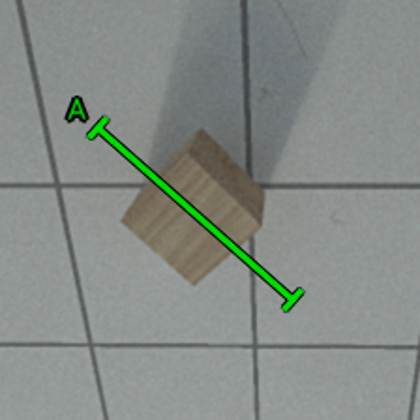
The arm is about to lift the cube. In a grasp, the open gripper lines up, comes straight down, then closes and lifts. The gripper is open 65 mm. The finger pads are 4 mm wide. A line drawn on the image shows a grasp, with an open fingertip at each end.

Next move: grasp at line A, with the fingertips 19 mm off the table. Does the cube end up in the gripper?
Yes
